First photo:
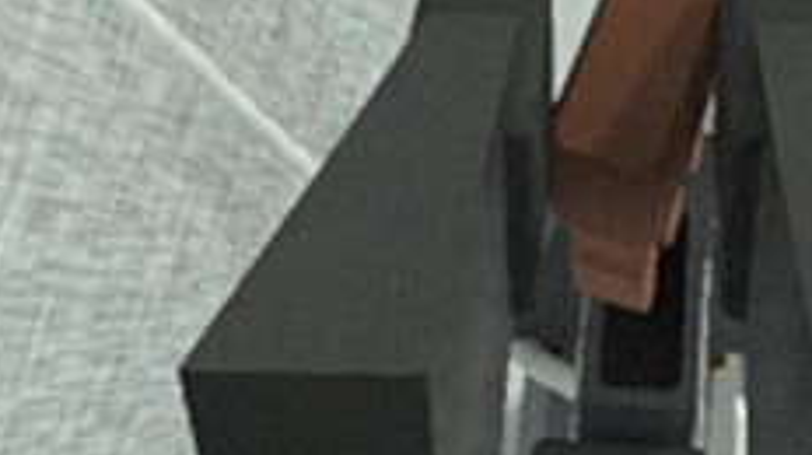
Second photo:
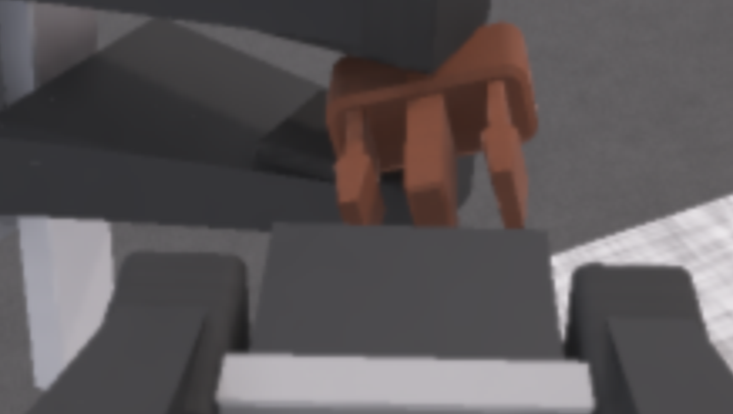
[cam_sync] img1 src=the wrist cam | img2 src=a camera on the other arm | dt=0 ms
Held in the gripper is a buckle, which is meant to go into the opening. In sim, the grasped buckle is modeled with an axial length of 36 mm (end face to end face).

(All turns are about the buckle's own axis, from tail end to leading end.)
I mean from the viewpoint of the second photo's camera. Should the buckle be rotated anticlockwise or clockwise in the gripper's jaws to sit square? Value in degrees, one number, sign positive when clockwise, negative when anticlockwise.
17
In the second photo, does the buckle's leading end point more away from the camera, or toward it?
toward
